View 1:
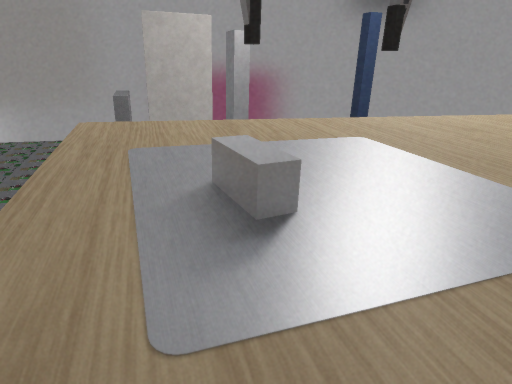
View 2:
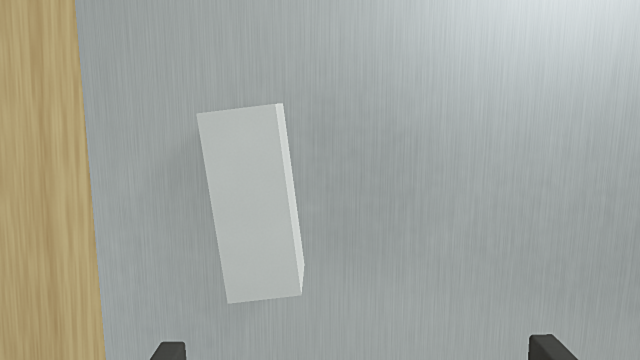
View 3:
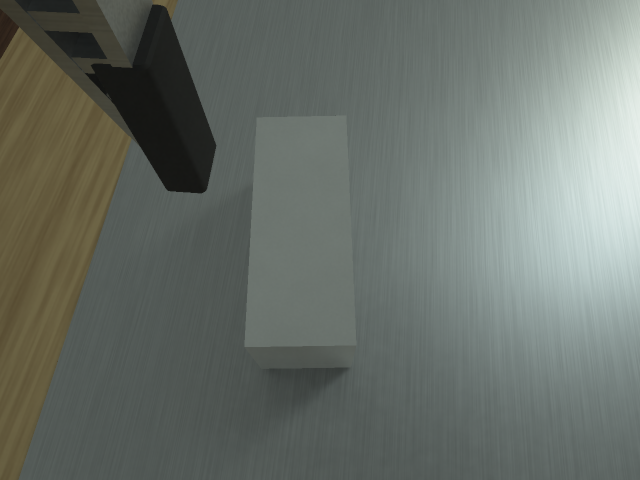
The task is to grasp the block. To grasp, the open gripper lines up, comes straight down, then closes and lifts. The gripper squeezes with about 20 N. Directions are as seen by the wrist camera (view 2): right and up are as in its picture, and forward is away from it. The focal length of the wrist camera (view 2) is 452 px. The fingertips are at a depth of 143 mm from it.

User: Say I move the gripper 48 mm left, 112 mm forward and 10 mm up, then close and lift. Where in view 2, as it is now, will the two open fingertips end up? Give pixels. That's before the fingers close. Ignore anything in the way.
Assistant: (161, 262) and (352, 258)

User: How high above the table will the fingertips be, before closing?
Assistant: 10 mm

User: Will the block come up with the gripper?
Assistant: Yes
